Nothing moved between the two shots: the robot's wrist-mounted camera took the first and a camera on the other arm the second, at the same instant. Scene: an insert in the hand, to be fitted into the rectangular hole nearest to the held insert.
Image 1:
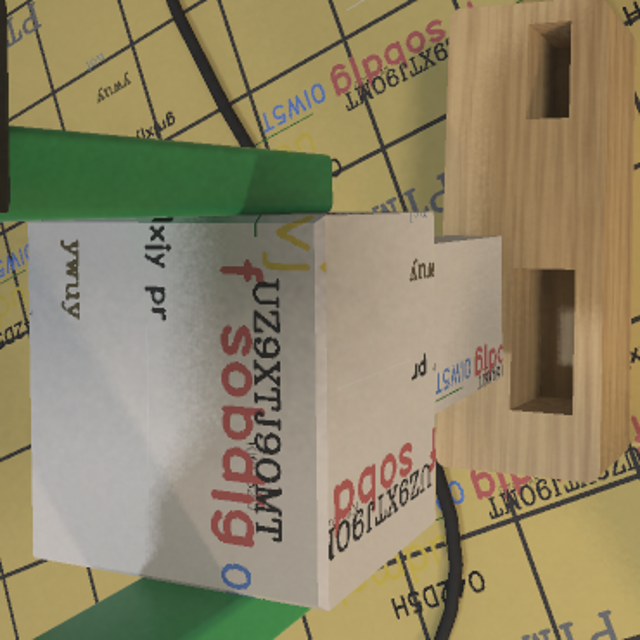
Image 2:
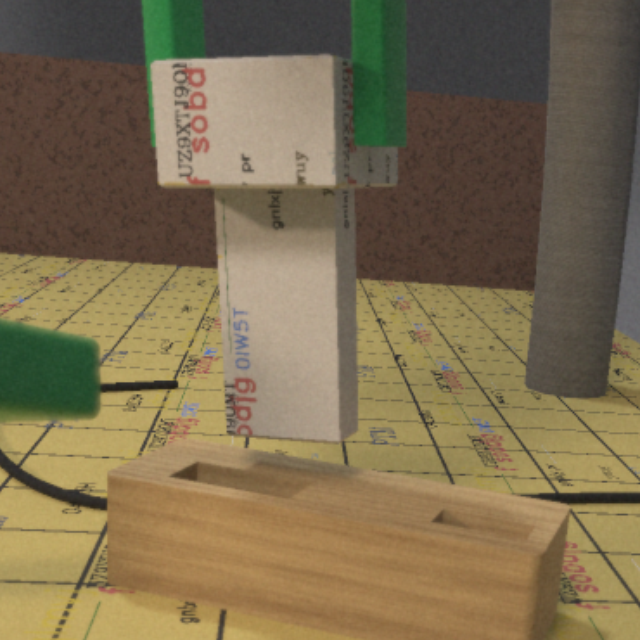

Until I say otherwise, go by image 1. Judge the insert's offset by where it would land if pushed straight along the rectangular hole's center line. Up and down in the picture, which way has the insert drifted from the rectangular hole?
Up
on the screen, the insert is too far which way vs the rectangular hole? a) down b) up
b
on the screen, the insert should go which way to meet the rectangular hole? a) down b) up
a
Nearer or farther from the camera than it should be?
farther
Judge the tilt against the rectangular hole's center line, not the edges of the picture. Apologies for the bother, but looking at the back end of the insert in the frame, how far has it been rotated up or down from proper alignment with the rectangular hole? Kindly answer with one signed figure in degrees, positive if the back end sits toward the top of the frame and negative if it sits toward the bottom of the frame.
-5.0°
